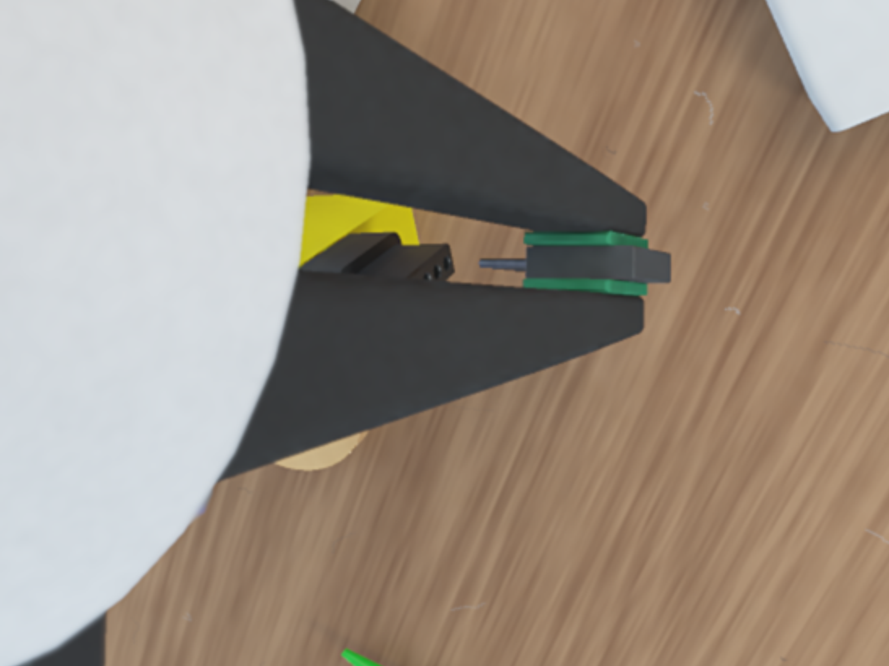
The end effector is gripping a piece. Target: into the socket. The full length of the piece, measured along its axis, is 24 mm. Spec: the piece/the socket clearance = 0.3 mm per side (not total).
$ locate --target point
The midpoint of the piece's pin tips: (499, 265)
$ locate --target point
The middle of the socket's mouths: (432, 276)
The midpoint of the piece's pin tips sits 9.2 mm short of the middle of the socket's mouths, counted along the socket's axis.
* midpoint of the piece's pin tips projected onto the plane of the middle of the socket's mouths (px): (439, 267)
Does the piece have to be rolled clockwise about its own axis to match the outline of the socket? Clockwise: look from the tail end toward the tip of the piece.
no
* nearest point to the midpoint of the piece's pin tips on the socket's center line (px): (492, 274)
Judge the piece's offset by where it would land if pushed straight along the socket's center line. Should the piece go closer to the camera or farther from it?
Closer
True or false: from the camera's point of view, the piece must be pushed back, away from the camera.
False
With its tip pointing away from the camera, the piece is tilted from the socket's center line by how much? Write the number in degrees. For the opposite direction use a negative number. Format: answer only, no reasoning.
5.0
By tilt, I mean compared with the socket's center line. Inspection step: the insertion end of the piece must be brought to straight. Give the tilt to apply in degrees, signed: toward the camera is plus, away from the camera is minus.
5.0°
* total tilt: 5.3 degrees
